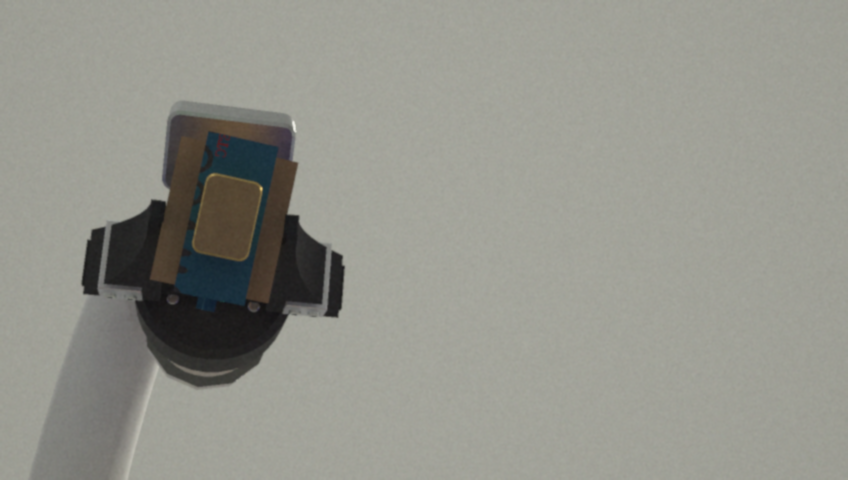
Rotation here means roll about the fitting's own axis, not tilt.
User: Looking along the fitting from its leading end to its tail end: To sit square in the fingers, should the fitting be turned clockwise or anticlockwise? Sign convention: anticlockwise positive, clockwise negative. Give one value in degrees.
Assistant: +6
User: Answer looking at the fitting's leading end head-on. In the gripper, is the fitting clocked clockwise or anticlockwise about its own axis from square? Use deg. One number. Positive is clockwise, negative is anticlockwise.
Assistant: +6
